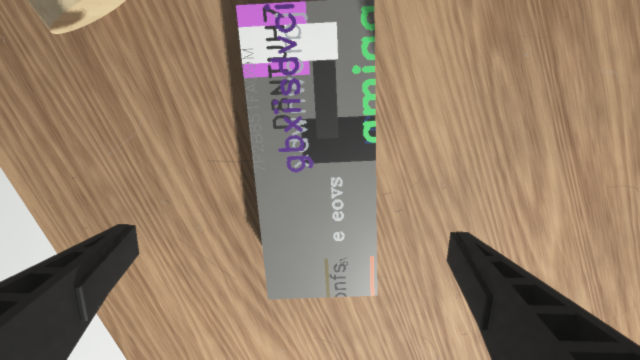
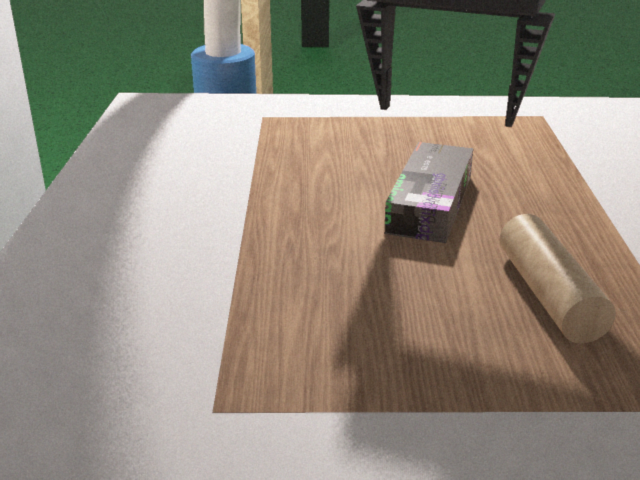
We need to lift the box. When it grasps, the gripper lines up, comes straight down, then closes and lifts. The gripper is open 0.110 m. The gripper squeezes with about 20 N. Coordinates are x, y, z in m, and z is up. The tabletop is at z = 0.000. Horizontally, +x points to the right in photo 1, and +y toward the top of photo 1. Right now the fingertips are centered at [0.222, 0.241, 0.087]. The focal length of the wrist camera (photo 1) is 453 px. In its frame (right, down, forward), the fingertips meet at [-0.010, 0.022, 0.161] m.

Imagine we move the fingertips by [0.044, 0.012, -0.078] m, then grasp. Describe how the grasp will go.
A finger hits the box on the way in.
